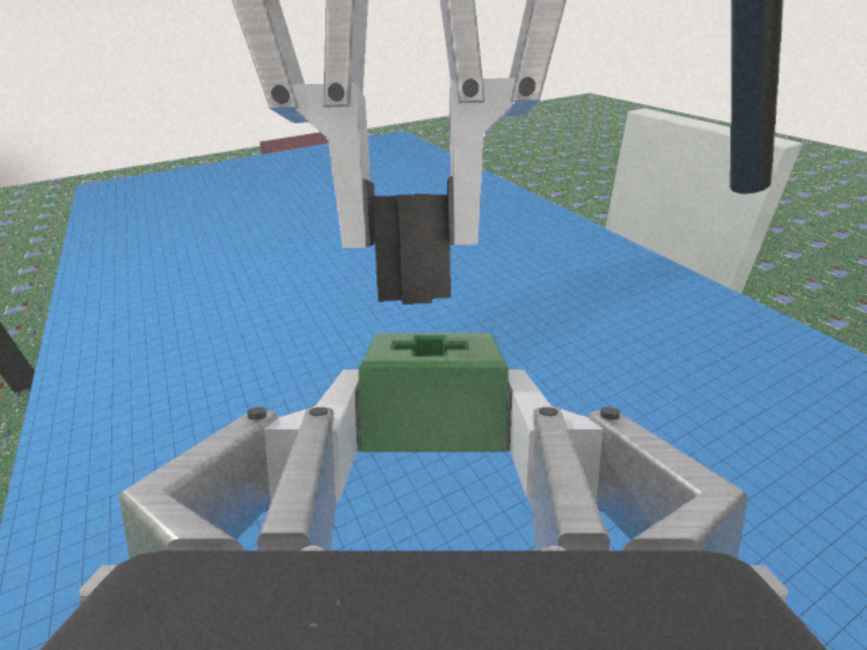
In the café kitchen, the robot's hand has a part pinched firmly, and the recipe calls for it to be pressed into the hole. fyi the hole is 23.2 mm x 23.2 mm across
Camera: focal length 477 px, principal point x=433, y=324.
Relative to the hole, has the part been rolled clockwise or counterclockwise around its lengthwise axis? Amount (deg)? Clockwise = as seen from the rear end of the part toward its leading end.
Counterclockwise, 8°

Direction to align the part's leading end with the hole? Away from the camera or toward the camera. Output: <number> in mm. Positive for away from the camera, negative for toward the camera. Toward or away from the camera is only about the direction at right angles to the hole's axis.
-2.1

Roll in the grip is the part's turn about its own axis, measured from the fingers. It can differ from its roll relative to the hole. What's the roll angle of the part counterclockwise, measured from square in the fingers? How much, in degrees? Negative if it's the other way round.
8
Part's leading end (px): x=413, y=297
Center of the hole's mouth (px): x=429, y=345
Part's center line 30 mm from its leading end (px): x=409, y=200
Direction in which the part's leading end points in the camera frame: [0.03, 0.97, 0.23]
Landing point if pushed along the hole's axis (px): x=414, y=343
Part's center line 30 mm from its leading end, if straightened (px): x=412, y=200
